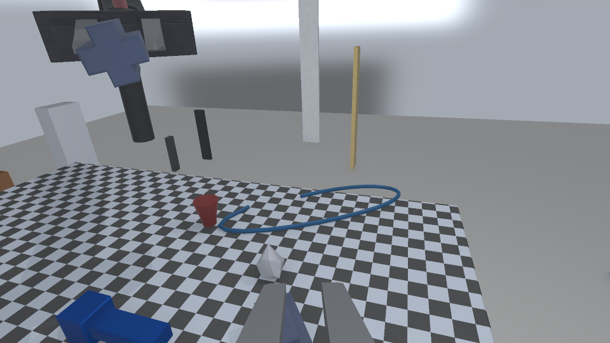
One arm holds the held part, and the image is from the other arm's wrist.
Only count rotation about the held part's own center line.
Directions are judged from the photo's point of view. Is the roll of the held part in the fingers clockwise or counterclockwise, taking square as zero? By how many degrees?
10 deg counterclockwise
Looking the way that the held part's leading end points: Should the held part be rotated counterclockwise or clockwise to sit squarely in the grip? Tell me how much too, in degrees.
10 deg counterclockwise
